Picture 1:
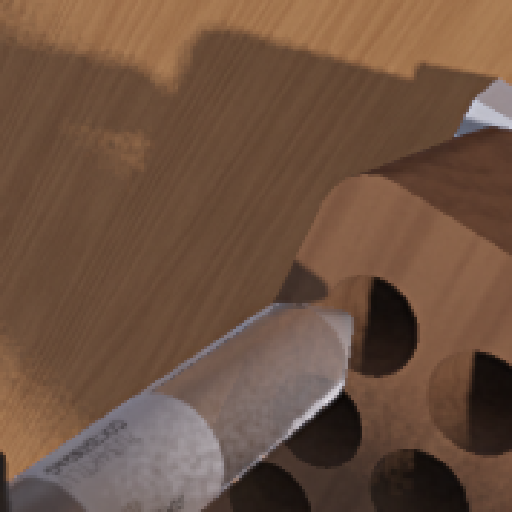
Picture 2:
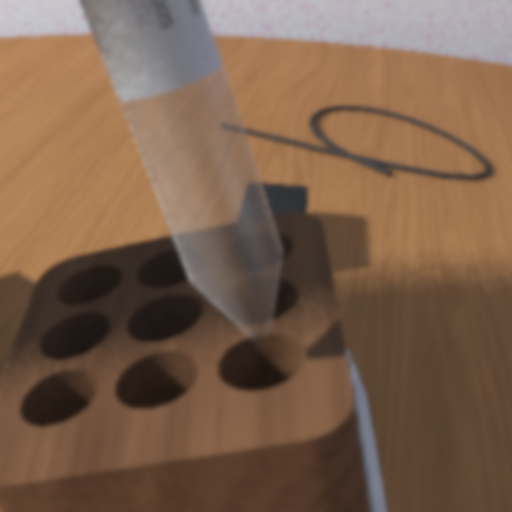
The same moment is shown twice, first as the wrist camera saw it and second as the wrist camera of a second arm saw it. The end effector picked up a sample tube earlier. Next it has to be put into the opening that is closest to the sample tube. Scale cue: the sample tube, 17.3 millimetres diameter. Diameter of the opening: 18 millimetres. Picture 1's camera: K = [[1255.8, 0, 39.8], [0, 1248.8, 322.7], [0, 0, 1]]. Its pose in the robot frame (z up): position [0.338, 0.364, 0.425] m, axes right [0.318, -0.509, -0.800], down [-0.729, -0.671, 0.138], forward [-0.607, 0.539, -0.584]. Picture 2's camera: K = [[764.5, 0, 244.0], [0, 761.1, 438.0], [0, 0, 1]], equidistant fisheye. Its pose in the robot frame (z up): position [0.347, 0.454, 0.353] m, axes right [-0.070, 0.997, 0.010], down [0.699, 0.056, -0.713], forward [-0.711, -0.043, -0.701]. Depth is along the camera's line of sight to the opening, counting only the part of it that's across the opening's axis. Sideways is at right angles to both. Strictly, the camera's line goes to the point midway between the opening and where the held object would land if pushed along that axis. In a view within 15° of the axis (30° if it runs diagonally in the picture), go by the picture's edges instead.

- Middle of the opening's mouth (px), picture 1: (368, 326)
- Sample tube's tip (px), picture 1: (340, 321)
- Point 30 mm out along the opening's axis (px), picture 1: (273, 379)
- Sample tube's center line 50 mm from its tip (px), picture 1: (172, 448)
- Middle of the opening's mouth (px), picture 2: (261, 361)
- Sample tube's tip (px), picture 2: (259, 331)
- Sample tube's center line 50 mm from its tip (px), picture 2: (172, 85)
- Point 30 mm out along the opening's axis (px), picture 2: (227, 233)
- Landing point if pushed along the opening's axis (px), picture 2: (269, 370)
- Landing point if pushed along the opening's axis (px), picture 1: (369, 305)
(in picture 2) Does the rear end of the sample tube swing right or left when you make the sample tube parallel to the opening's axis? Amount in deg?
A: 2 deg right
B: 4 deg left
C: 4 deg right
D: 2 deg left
C
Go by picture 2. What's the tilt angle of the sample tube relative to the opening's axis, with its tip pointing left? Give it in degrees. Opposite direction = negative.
-4
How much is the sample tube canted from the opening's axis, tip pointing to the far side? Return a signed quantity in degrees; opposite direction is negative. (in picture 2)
-3
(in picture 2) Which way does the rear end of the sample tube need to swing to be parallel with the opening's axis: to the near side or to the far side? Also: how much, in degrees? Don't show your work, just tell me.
Near side, 3 deg
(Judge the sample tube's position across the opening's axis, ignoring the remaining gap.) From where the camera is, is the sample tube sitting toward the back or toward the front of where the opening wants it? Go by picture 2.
front
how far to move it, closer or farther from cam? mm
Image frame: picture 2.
farther, 3.5 mm
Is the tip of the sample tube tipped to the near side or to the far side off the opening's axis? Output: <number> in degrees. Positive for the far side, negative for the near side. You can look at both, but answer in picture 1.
0
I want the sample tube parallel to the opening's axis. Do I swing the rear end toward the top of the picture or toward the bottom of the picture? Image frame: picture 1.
Up
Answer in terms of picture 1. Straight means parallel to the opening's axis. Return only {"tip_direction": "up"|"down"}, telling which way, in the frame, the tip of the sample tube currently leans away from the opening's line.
{"tip_direction": "up"}
